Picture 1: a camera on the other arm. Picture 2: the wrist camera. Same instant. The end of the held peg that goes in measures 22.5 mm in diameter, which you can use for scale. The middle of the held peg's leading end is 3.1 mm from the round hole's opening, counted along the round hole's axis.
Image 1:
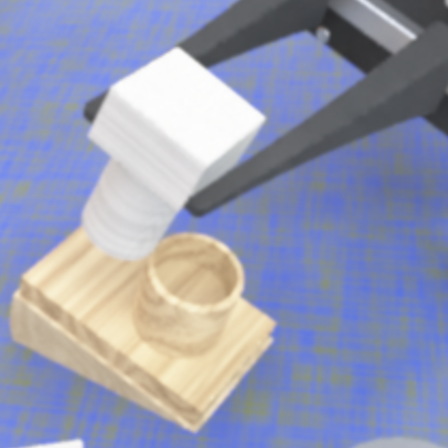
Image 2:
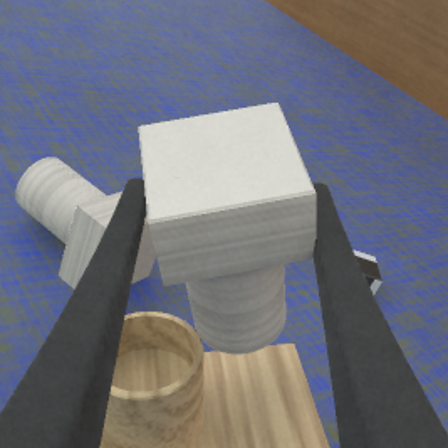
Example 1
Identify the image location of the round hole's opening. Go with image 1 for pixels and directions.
(196, 270)

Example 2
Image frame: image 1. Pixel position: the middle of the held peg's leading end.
(119, 228)

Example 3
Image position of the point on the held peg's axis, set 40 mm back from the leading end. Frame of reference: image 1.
(177, 128)

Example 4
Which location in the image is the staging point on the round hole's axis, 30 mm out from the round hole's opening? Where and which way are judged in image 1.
(223, 199)

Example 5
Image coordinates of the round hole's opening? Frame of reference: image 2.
(144, 351)

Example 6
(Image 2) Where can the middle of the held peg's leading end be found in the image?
(239, 315)

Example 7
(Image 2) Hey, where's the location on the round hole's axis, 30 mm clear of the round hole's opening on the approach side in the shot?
(137, 247)

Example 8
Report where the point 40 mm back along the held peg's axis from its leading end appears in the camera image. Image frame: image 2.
(223, 190)

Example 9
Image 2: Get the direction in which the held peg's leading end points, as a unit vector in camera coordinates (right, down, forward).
[0.09, 0.73, 0.68]

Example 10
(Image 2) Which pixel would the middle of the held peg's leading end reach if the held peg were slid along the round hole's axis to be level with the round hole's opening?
(239, 324)

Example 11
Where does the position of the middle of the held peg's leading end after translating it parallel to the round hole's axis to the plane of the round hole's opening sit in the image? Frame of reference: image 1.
(117, 234)

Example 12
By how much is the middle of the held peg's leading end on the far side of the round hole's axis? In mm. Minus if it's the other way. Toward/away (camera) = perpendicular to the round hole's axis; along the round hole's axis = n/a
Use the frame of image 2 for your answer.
+8.2

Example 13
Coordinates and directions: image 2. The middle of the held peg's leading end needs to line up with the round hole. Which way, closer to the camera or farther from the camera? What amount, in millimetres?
Closer, 8.2 mm

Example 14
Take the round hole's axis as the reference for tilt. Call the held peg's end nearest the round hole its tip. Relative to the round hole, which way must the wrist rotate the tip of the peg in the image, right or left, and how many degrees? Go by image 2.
Left, 7 degrees

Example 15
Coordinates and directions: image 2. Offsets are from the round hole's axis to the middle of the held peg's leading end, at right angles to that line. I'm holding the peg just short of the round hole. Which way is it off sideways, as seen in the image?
Right.

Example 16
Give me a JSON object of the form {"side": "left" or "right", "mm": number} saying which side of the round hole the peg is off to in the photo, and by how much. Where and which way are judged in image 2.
{"side": "right", "mm": 22.7}

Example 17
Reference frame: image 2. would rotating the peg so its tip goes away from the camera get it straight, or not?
no

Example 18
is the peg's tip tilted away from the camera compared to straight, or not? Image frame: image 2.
yes

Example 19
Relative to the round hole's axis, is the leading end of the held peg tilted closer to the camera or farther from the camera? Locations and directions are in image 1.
Closer

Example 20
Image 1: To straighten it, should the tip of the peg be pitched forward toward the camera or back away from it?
The tip should be pitched back away from the camera.
